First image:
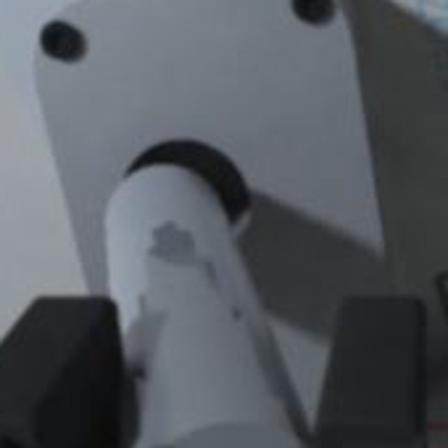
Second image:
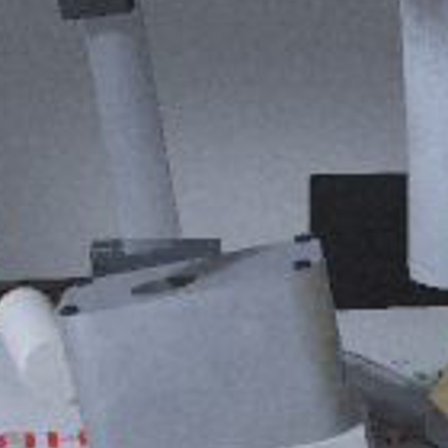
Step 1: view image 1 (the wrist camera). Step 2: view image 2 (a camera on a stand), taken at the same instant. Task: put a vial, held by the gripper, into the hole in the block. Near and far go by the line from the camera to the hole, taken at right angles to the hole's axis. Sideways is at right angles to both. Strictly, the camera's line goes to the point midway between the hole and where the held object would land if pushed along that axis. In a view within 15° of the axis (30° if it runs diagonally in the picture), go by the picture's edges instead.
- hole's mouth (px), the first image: x=185, y=203
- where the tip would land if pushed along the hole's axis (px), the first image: x=174, y=203
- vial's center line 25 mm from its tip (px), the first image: x=175, y=266
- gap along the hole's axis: 11.6 mm
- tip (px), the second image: x=154, y=250
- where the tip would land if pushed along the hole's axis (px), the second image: x=162, y=286
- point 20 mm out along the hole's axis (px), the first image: x=170, y=235
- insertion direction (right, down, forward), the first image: [-0.07, -0.38, 0.92]
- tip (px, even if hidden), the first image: x=165, y=221

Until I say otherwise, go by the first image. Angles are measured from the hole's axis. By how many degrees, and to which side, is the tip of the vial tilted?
9° to the left
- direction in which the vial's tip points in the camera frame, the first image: [-0.25, -0.38, 0.89]
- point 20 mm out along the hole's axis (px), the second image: x=149, y=222
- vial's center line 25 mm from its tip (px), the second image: x=139, y=169
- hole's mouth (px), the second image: x=163, y=285

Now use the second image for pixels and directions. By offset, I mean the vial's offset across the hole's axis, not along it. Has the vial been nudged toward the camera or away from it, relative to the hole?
Toward it

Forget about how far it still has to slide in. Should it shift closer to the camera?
No
